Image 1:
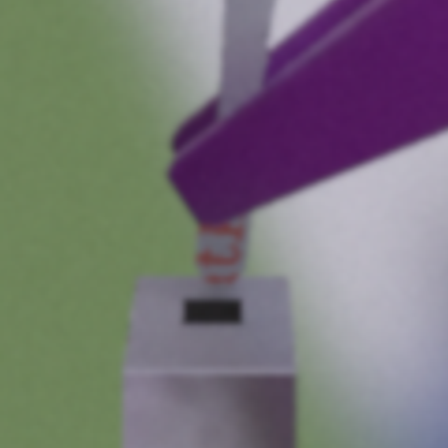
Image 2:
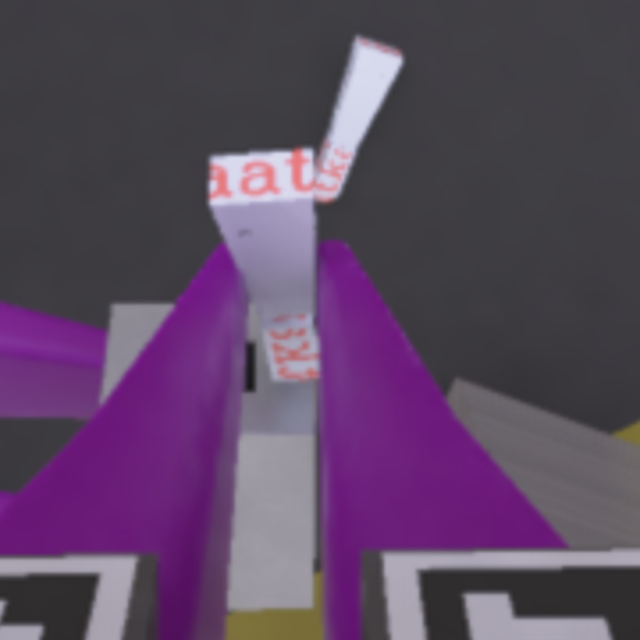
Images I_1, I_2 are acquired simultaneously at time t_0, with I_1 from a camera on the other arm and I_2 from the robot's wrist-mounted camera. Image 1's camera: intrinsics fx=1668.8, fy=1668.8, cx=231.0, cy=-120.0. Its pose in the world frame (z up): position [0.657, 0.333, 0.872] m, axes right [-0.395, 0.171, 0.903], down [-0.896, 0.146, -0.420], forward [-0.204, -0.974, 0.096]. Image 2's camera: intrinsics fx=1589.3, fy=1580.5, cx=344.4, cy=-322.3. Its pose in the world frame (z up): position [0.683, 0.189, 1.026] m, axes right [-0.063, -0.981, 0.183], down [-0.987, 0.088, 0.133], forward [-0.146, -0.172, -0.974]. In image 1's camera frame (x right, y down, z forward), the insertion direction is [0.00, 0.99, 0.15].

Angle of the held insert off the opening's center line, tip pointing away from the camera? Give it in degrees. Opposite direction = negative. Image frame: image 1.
6

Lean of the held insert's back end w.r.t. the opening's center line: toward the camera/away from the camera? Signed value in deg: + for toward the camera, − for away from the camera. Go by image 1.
6

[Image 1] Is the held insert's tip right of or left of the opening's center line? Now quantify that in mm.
Right, 1 mm

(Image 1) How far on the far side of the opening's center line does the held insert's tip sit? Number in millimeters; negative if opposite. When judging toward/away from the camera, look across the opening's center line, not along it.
8

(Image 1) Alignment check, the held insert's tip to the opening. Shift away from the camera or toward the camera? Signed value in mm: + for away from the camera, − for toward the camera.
-8

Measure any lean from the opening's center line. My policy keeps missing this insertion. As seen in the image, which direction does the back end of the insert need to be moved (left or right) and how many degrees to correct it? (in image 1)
Left, 6 degrees
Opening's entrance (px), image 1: [212, 311]
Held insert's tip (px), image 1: [218, 277]
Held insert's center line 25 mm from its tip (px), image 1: [243, 49]
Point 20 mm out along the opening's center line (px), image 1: [212, 114]
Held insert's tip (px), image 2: [300, 367]
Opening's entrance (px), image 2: [227, 366]
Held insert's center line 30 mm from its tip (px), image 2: [266, 202]
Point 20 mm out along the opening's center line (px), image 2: [223, 242]
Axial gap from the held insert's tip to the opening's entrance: 0 mm
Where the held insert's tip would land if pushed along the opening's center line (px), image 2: [300, 370]
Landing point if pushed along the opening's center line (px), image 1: [218, 281]
